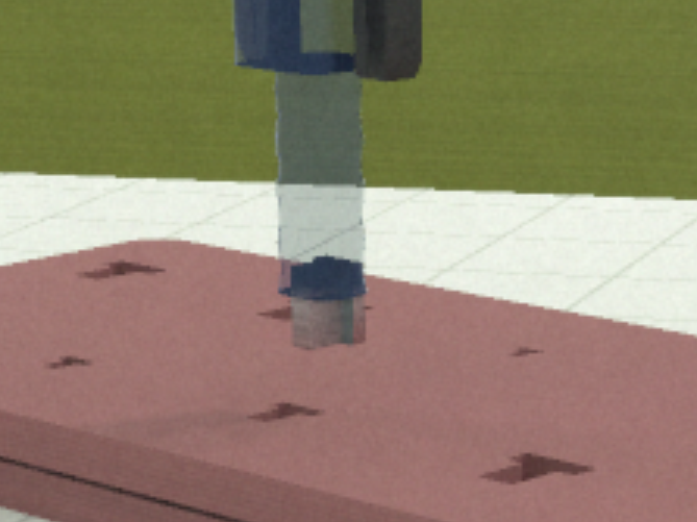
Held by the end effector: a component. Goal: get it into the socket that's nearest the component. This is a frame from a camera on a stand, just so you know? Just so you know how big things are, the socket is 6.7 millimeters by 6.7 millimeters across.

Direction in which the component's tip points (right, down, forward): [0.01, 1.00, 0.09]
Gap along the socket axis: 6.5 mm
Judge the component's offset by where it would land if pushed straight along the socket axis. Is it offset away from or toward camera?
Away
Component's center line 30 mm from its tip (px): (317, 55)
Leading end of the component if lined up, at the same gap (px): (279, 351)
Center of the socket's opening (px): (281, 413)
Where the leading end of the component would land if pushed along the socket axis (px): (324, 405)
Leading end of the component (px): (323, 343)
